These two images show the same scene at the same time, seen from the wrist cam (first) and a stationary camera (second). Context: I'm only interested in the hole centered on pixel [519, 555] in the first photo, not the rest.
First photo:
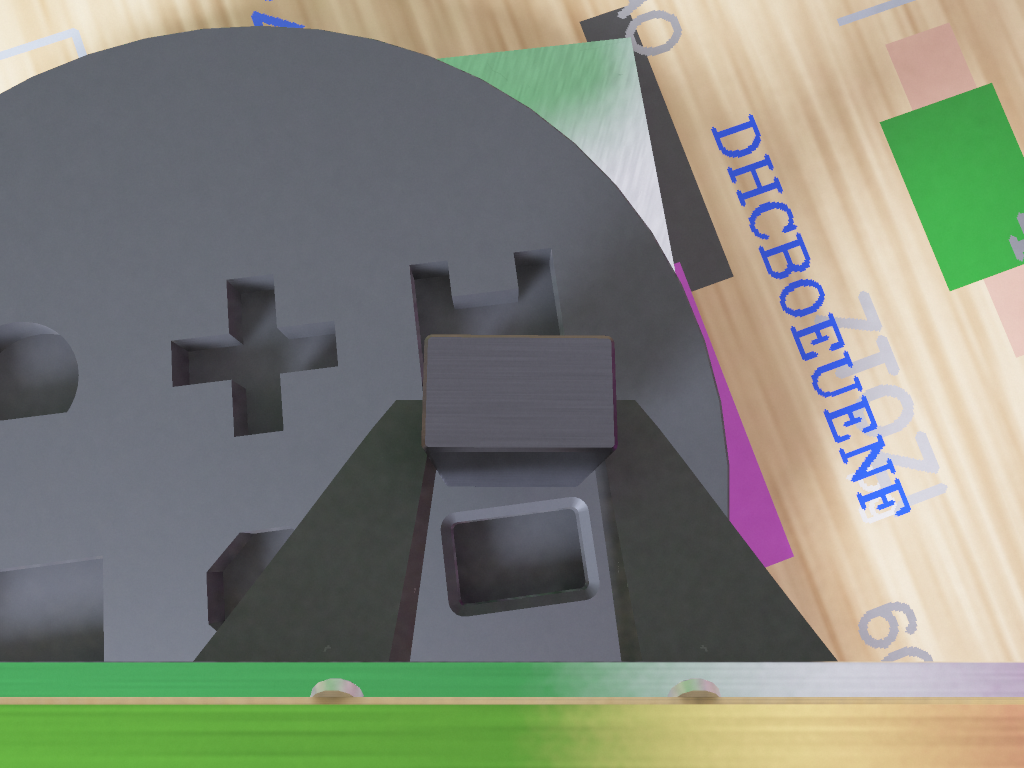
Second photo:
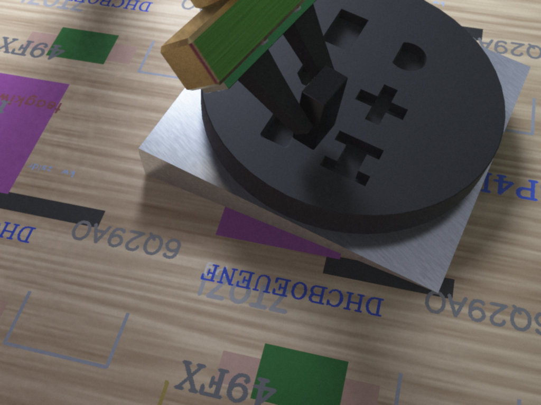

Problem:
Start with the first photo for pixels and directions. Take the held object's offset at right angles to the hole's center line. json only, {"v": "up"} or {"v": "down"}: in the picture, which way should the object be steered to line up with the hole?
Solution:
{"v": "down"}
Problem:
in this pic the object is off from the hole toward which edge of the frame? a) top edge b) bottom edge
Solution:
a
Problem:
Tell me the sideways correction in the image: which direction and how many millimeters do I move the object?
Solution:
Right, 1.5 mm
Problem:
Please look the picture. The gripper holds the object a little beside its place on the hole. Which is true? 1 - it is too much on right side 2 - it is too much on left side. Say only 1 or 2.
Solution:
2
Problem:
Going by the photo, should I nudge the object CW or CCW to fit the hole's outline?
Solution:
Nudge it 8° CCW.
